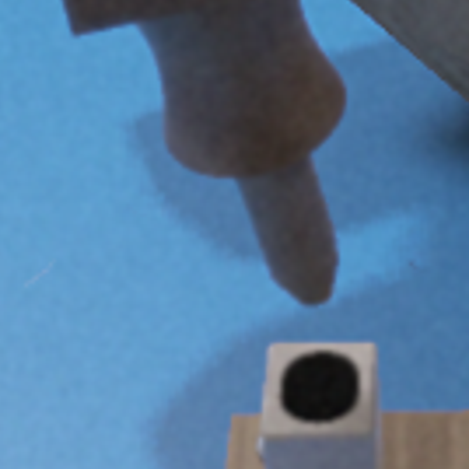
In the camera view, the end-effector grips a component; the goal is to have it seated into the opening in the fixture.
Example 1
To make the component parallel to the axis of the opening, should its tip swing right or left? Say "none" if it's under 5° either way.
left

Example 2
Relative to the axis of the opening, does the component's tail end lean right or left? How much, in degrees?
10° left

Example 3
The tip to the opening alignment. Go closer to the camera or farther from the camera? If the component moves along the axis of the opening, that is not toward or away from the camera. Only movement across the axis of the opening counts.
closer

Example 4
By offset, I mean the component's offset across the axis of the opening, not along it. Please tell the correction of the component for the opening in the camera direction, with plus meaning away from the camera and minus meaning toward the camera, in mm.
-3.1 mm

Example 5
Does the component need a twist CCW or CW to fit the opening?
It needs a 7° twist CW.

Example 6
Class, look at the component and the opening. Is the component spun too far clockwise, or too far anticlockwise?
anticlockwise

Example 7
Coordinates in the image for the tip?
(314,288)

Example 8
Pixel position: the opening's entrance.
(320,386)

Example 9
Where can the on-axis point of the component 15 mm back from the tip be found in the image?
(264,139)

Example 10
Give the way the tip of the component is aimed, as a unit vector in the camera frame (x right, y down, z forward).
[0.13, 0.67, 0.73]

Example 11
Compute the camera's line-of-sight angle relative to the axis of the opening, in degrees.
46

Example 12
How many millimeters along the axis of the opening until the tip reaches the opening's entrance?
8.1 mm

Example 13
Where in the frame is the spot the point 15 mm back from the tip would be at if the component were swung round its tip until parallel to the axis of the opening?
(299,134)

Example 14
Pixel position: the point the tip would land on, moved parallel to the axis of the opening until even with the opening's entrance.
(321,360)

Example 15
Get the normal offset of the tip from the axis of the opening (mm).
3.2
